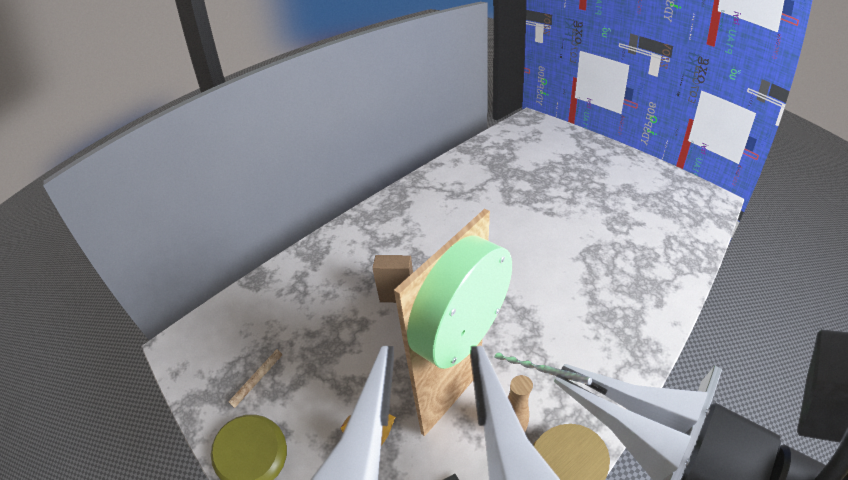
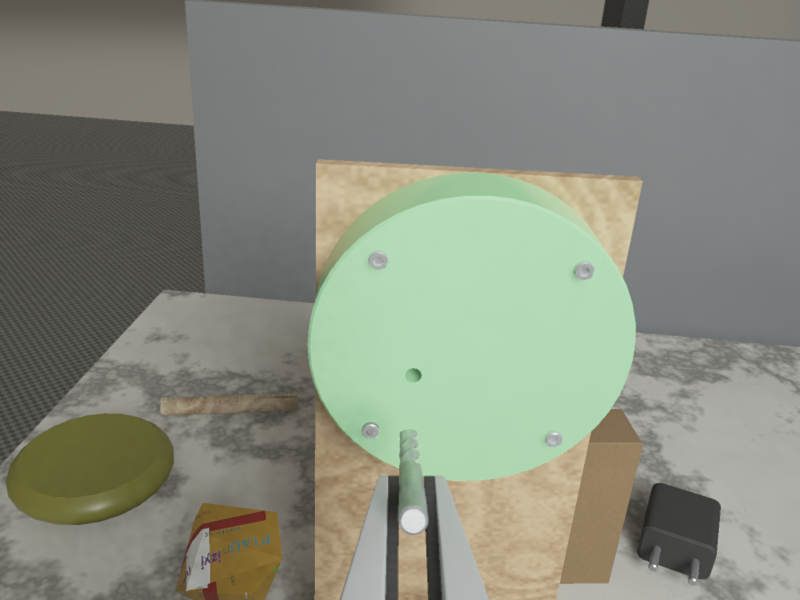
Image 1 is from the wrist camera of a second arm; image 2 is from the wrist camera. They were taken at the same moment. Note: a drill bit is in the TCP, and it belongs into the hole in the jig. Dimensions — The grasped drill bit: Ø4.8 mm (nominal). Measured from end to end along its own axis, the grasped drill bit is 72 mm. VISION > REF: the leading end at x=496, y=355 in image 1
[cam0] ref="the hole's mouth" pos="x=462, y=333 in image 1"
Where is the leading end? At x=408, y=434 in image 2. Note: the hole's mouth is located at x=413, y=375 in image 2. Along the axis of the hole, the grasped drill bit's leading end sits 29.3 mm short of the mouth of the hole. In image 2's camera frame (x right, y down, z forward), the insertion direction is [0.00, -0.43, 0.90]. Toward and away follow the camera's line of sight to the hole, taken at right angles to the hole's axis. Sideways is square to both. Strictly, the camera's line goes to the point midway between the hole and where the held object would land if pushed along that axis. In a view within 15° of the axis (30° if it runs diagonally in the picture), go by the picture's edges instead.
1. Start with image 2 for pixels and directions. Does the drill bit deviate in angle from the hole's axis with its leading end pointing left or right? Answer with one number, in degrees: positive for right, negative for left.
-1
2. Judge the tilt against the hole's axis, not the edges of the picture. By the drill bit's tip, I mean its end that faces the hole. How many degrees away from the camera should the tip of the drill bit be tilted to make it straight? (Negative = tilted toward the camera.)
-25°
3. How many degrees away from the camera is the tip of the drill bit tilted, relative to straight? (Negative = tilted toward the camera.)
25°
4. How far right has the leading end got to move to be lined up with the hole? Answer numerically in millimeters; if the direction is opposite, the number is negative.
1.7
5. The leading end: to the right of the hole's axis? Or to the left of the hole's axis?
left
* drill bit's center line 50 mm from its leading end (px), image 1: x=558, y=372
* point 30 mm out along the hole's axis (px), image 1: x=498, y=354
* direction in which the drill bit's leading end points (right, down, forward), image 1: [-0.66, -0.05, 0.75]
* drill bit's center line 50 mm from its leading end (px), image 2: x=411, y=484
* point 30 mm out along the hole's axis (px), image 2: x=415, y=436
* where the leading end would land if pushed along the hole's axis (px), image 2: x=407, y=374
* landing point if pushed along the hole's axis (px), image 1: x=461, y=334
